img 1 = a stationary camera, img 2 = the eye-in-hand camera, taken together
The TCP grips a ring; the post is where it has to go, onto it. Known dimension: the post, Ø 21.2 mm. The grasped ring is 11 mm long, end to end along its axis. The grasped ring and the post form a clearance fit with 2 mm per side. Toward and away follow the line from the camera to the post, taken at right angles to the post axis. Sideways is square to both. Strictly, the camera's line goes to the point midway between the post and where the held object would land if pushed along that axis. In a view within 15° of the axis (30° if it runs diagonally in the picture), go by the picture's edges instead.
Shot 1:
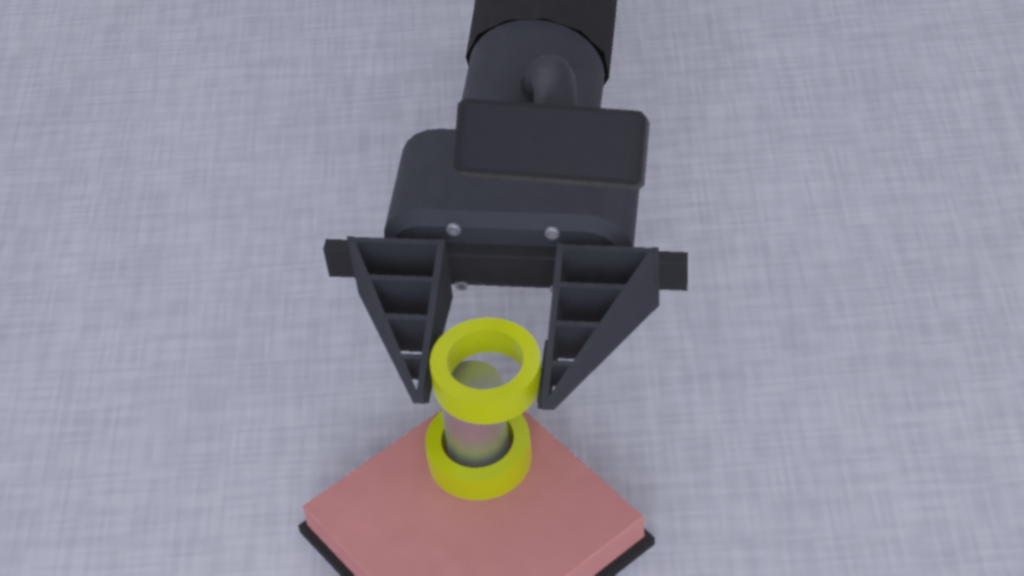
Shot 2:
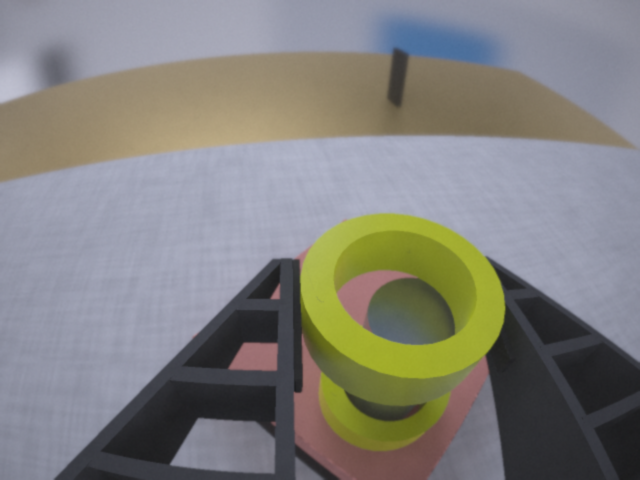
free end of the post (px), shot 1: (470, 384)
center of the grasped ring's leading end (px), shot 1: (487, 381)
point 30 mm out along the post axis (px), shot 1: (462, 325)
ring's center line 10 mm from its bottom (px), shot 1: (485, 362)
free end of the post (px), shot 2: (418, 317)
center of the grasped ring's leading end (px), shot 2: (394, 318)
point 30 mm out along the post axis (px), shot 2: (470, 194)
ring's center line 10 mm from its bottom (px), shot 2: (405, 285)
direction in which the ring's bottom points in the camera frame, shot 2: [-0.01, 0.75, 0.67]
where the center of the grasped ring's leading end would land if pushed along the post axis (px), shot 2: (392, 322)
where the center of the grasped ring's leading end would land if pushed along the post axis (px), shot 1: (487, 383)

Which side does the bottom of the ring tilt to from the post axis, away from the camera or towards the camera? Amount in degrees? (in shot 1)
0°

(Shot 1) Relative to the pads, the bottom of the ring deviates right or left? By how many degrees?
1° left

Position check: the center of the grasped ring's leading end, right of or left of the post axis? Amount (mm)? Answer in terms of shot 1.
5.8 mm right

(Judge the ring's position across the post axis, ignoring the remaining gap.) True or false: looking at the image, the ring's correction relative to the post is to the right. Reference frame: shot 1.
False

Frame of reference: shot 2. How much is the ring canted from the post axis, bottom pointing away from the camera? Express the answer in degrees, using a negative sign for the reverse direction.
0

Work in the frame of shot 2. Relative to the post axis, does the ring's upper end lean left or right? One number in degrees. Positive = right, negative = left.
-1
